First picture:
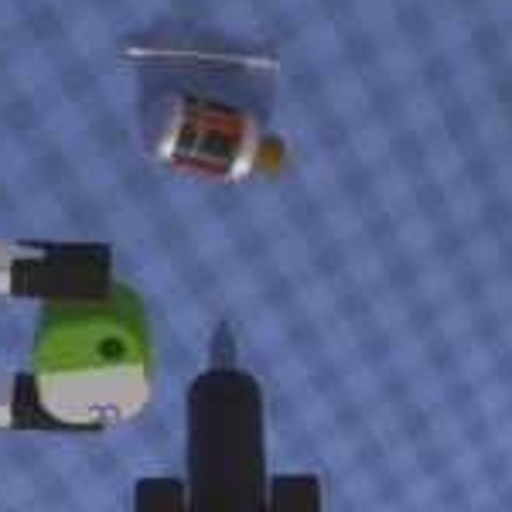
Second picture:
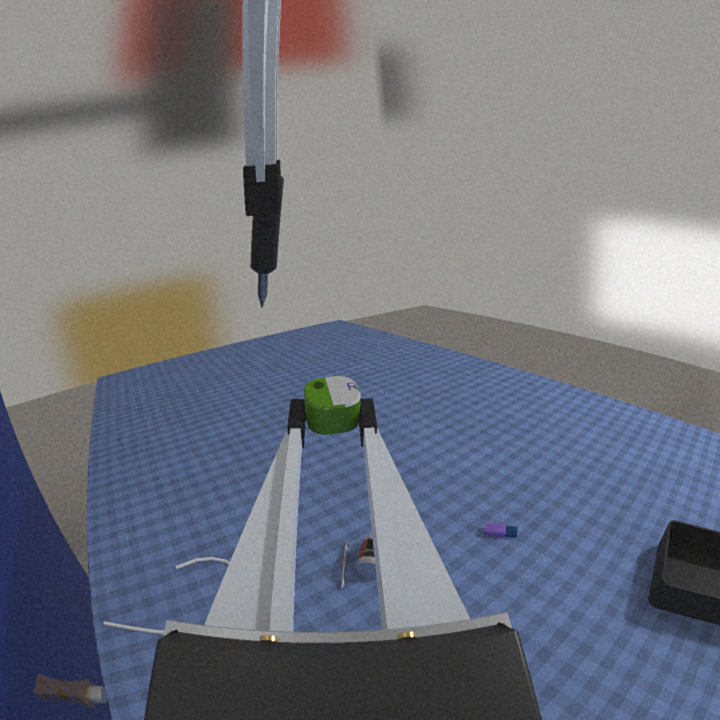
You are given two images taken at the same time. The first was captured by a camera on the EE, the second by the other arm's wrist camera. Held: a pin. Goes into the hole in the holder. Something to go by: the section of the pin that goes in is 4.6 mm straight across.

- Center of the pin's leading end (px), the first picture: (222, 319)
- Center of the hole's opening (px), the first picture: (111, 348)
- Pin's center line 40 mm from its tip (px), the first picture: (226, 488)
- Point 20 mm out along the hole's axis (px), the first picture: (107, 407)
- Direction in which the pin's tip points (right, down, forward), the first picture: [-0.06, -0.65, 0.75]
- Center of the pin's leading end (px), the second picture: (261, 307)
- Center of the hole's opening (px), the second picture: (318, 385)
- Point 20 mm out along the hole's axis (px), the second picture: (317, 347)
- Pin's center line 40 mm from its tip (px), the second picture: (266, 222)
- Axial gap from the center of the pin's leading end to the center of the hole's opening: 3.0 cm
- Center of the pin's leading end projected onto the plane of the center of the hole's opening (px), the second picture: (267, 362)
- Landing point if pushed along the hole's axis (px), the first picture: (216, 236)

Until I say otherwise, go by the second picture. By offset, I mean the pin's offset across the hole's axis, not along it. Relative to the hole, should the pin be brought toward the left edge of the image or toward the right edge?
It should be brought toward the right edge.

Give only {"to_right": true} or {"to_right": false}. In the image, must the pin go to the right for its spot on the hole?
{"to_right": true}

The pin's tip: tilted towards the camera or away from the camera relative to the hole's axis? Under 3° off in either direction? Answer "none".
none

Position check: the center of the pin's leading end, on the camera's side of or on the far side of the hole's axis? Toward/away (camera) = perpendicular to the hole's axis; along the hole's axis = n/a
Far side

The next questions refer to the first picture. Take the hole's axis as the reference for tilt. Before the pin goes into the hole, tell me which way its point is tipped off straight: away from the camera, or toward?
Toward

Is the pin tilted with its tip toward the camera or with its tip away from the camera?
It's tilted 6° with its tip toward the camera.
